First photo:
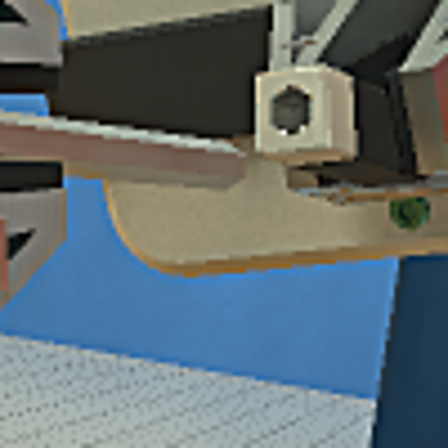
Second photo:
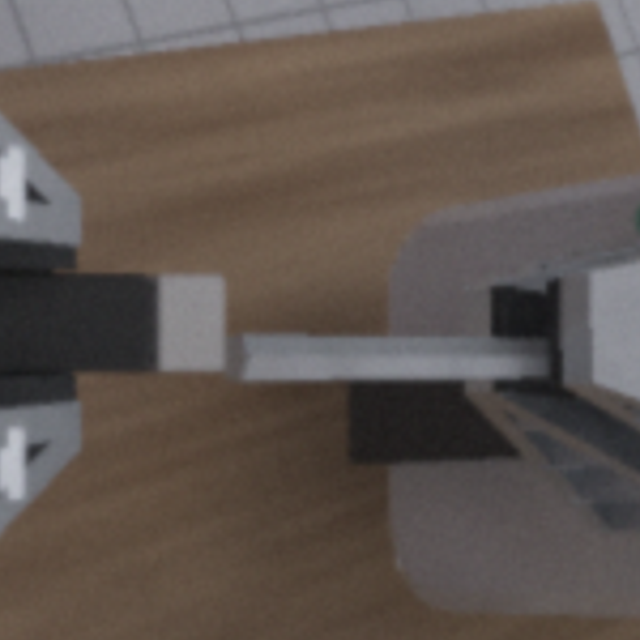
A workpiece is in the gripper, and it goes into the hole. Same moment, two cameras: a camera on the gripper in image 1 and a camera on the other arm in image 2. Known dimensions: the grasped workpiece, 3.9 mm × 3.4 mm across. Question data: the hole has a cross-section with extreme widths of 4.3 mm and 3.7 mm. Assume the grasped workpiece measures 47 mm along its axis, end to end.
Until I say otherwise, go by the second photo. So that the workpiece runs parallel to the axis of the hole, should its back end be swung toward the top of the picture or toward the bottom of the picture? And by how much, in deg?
Up, 0.7 deg

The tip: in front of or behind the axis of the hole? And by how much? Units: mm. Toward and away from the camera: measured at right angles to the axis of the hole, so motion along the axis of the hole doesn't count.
Behind, 5 mm

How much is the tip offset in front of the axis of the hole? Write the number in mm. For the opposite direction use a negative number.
-5

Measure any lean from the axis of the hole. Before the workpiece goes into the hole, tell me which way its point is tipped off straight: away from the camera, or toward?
Toward

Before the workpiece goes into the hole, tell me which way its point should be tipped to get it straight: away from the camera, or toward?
Away

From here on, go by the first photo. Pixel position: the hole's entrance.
(290, 110)

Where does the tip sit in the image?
(227, 166)

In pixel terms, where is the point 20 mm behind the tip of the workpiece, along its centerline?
(95, 151)

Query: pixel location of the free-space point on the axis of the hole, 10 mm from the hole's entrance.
(236, 91)

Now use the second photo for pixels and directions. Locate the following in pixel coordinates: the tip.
(231, 358)

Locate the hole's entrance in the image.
(197, 323)

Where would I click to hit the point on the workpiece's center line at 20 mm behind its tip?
(412, 358)

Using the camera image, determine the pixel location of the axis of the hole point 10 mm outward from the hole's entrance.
(306, 323)

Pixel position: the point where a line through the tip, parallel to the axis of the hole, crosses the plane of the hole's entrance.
(156, 359)

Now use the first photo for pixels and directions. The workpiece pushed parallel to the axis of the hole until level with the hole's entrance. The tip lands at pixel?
(265, 176)
